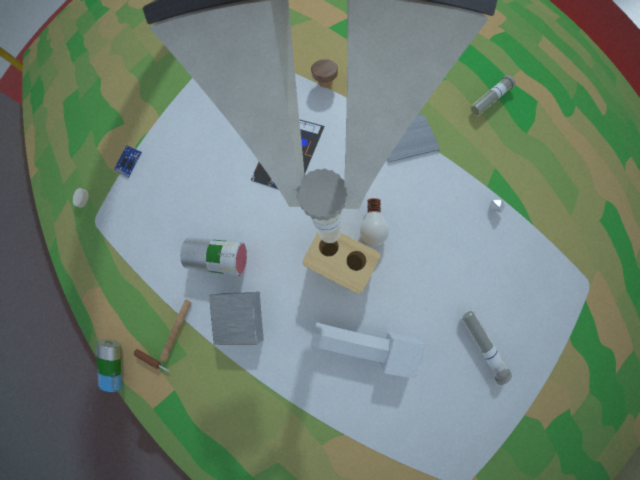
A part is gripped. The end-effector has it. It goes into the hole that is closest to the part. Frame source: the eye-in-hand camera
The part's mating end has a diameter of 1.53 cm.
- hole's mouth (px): (328, 246)
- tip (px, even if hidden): (329, 232)
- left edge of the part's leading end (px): (320, 232)
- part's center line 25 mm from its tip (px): (328, 226)
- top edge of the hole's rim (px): (328, 236)
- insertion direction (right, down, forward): [0.07, 0.13, 0.99]
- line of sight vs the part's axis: 9.2°
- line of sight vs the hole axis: 6.5°
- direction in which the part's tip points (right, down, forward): [0.07, 0.13, 0.99]
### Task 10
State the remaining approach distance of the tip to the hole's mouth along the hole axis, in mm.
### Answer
Can't tell exactly when looking along the axis: roughly 32 to 57 mm. A side view would settle it.
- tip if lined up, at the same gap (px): (326, 240)
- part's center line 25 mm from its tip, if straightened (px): (328, 226)
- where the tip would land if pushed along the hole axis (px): (331, 239)
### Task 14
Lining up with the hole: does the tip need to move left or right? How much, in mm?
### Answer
2.2 mm left
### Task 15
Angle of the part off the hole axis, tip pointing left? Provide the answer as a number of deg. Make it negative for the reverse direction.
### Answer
0.0
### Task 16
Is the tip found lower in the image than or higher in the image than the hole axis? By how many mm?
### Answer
5.9 mm higher
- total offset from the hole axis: 6.3 mm
